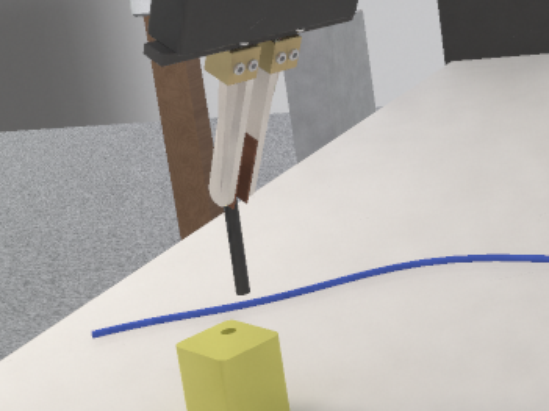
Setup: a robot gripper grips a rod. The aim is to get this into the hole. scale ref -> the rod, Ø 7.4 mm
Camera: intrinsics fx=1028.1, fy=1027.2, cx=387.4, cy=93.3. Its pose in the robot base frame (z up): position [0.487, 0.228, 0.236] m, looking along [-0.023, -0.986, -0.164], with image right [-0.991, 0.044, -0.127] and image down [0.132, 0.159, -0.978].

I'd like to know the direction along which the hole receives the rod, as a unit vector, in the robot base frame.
[0.00, 0.00, -1.00]

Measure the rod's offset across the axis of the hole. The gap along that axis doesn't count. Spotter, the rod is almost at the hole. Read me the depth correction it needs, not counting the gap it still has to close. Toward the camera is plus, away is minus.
+6.1 mm

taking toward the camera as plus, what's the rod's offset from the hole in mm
-6.1 mm

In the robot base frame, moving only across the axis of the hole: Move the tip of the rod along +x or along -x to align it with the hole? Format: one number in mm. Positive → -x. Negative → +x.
-9.2

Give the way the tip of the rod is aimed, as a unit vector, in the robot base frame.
[0.01, 0.02, -1.00]

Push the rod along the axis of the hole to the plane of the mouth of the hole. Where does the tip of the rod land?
(248, 323)

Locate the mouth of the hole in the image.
(228, 331)

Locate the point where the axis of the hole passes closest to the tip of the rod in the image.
(223, 300)

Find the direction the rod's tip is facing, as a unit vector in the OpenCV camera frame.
[0.12, 0.98, 0.14]

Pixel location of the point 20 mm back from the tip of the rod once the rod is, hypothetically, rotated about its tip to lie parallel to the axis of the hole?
(237, 255)

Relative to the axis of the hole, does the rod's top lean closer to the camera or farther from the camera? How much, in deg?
1° farther

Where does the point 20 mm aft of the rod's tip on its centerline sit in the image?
(237, 255)

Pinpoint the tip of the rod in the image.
(243, 292)

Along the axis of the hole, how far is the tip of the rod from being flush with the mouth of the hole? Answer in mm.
16.3 mm
